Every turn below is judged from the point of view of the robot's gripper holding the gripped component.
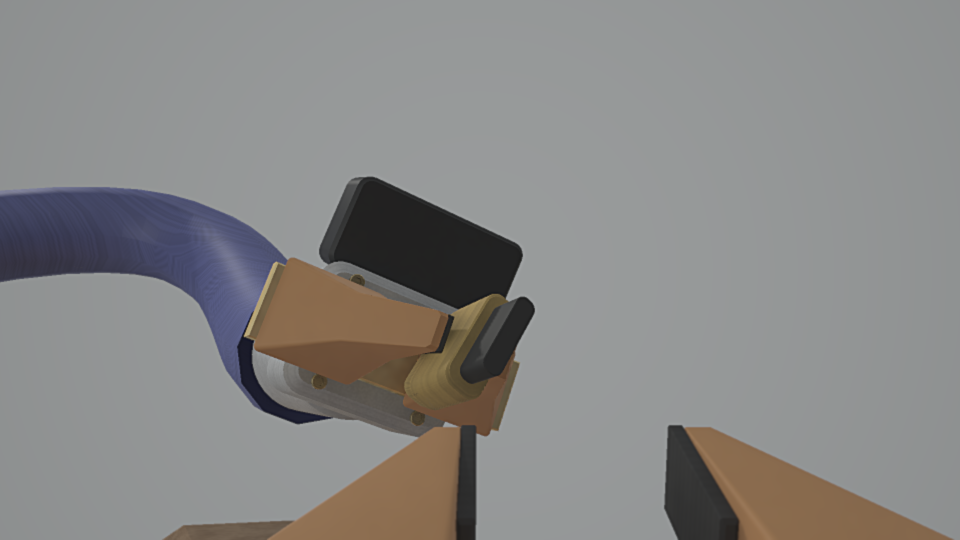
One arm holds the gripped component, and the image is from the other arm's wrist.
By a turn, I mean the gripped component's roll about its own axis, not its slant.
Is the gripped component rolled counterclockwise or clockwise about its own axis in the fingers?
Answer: counterclockwise
